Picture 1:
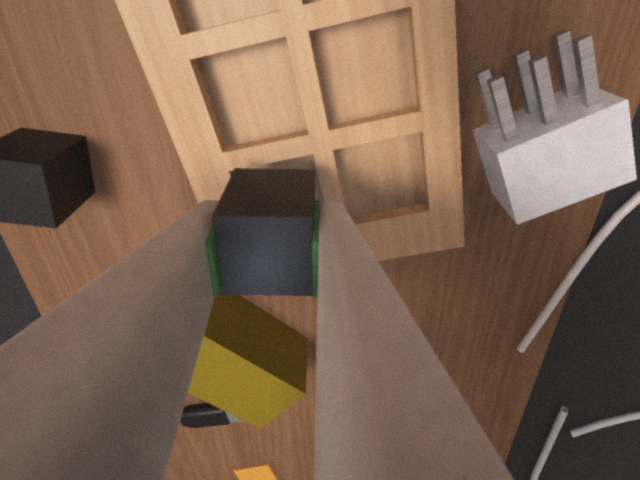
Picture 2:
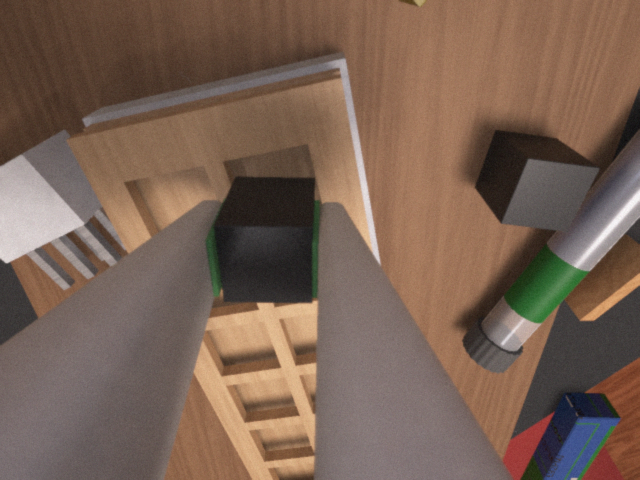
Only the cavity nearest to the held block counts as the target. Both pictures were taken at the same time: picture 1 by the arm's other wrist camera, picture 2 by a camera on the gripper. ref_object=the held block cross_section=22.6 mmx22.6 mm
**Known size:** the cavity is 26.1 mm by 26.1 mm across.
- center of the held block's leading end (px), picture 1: (276, 204)
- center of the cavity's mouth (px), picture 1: (281, 201)
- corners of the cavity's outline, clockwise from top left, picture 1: (228, 171), (313, 154), (330, 228), (254, 242)
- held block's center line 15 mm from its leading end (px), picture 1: (271, 230)
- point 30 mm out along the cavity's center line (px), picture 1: (271, 254)
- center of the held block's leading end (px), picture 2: (276, 212)
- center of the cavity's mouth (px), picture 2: (276, 192)
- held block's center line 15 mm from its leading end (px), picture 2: (271, 238)
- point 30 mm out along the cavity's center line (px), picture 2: (264, 244)
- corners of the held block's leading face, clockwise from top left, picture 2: (235, 176), (315, 177), (314, 244), (242, 243)
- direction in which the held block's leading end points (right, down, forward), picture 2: [0.01, -0.53, 0.85]
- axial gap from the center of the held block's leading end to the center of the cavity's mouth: 7.7 mm
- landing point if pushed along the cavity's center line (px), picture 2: (279, 200)
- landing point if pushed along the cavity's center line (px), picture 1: (279, 193)
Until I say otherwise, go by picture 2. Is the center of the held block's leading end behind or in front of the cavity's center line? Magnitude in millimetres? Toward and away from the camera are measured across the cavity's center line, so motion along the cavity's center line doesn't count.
2.5 mm behind
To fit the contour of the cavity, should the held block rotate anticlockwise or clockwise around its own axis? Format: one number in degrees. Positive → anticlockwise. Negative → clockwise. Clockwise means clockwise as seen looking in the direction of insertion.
13.1
